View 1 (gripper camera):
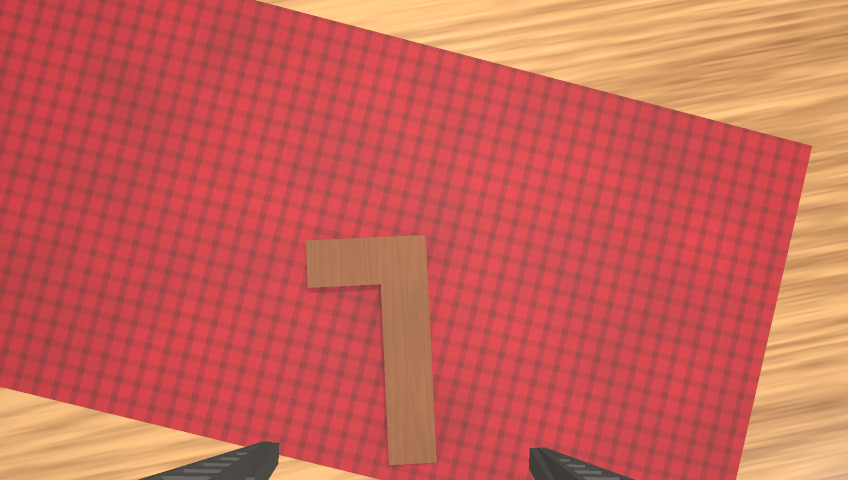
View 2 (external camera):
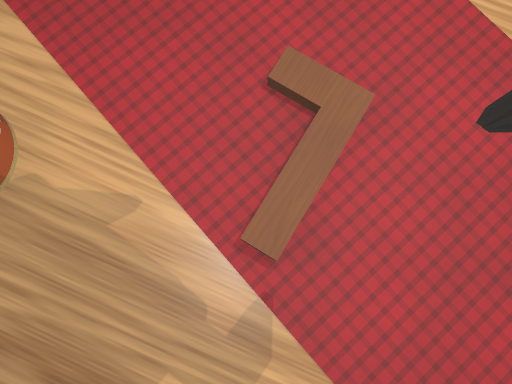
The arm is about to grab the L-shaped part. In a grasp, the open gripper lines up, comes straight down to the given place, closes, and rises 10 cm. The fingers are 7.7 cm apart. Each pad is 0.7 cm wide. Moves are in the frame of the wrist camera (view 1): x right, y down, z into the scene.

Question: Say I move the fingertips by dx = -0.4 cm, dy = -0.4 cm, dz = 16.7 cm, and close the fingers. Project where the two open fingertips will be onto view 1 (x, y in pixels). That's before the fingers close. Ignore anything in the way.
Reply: [349, 334] and [467, 337]

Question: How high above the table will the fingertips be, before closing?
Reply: 0.4 cm

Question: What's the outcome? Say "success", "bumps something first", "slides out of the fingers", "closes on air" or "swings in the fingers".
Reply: success
